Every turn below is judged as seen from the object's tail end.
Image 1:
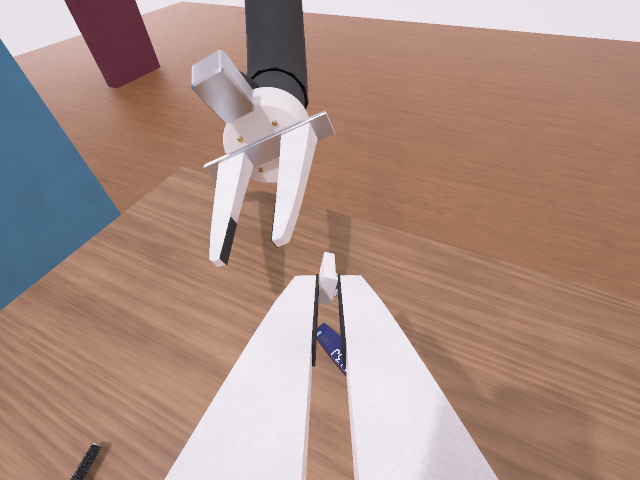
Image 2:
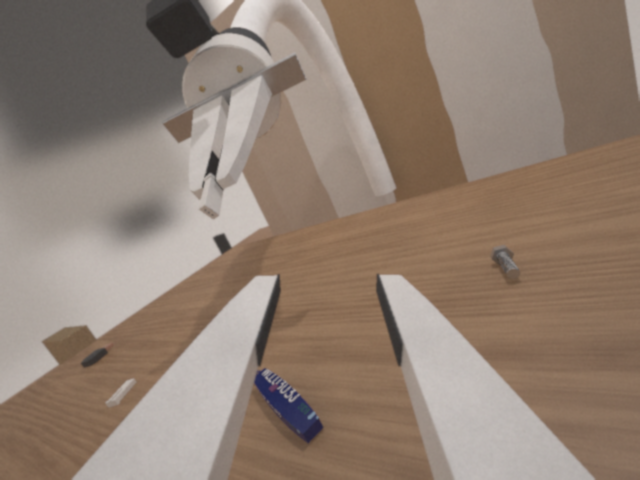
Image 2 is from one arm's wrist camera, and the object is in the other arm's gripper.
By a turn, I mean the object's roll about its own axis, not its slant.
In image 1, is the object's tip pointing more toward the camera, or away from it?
away
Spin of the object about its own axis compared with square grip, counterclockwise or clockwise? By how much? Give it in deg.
clockwise, 14 degrees
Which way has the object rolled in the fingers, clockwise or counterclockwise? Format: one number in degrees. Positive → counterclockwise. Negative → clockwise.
-14
